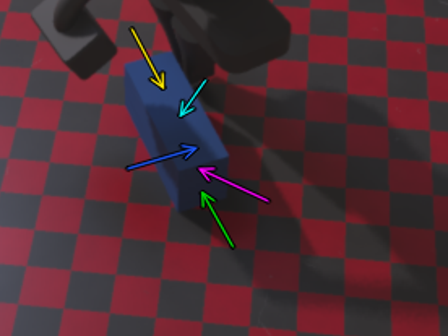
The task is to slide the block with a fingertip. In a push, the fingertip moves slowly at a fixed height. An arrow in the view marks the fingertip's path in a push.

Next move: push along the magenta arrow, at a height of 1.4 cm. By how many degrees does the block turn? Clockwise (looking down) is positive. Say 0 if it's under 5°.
15
